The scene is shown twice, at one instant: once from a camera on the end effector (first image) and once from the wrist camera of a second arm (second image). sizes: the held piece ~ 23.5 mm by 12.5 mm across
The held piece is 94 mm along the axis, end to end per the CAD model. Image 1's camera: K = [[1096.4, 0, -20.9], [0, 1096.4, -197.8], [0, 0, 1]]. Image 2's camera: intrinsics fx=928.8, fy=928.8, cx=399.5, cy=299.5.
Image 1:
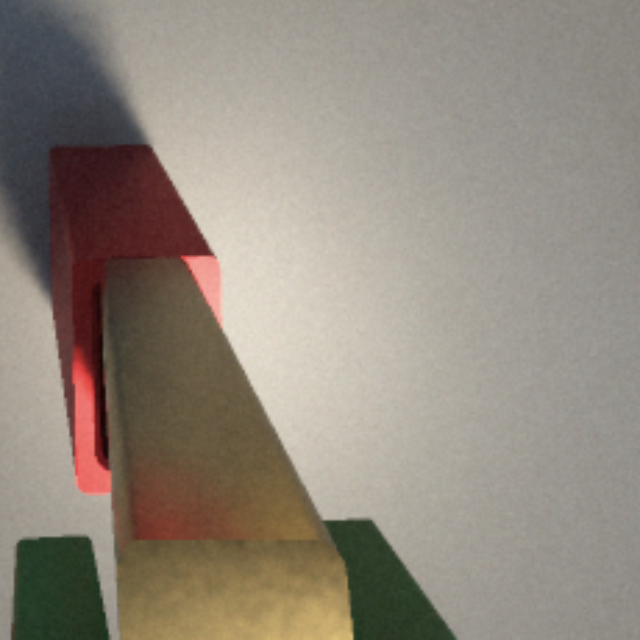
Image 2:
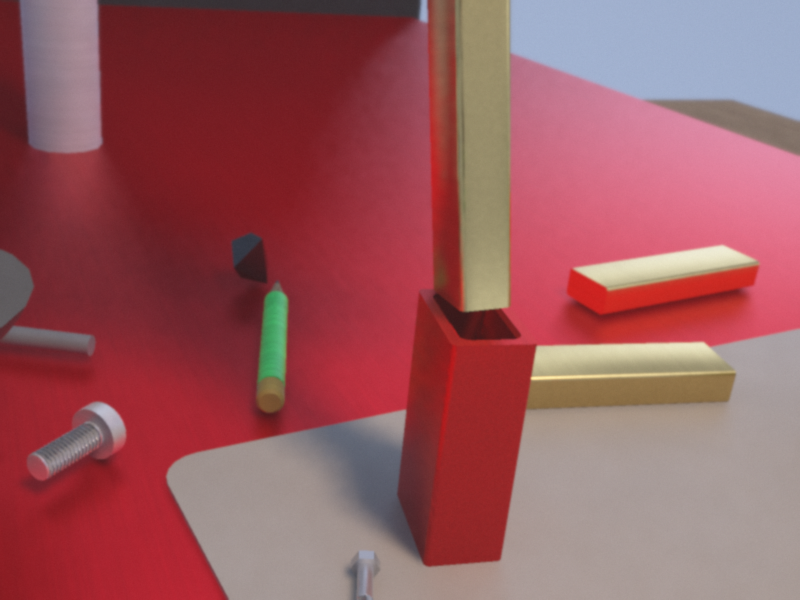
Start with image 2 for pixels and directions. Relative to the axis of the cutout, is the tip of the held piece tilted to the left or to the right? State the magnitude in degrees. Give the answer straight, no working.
8 deg right
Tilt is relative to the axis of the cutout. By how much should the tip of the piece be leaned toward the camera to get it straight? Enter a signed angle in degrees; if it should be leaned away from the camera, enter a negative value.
-8°
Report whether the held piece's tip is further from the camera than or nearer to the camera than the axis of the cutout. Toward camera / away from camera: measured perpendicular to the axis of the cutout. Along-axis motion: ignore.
further
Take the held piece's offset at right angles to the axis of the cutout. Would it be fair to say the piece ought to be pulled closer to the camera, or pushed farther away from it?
pulled
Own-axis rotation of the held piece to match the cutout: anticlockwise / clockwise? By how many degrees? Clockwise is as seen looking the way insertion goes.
1 deg clockwise
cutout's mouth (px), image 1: (148, 374)
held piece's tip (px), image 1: (149, 350)
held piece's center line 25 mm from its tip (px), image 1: (161, 405)
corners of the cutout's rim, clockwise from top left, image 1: (97, 284), (195, 283), (200, 465), (102, 466)
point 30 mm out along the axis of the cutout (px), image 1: (188, 499)
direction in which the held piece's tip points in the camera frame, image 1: [0.09, 0.24, 0.97]
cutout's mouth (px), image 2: (475, 315)
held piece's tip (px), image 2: (470, 297)
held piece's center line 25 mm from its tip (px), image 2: (469, 194)
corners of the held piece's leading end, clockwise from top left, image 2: (432, 288), (479, 284), (512, 306), (461, 312)
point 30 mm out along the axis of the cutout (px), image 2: (491, 194)
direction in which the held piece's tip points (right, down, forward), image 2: [0.03, 0.97, 0.25]
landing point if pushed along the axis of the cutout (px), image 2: (469, 307)
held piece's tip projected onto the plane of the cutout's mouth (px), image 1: (146, 342)
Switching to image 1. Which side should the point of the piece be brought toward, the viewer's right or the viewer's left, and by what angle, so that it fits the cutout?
The viewer's left, 2°
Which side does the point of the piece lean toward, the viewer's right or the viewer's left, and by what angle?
The viewer's right, 2°
